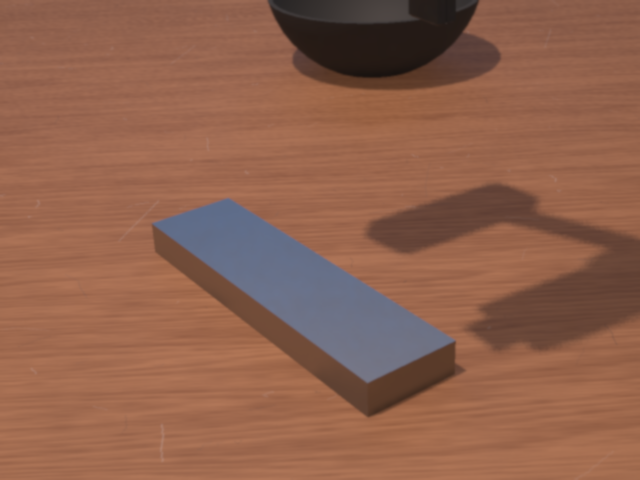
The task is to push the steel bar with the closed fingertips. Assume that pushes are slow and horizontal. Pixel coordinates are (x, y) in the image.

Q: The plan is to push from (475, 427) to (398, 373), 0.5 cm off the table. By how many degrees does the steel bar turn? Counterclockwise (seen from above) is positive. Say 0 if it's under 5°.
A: 0
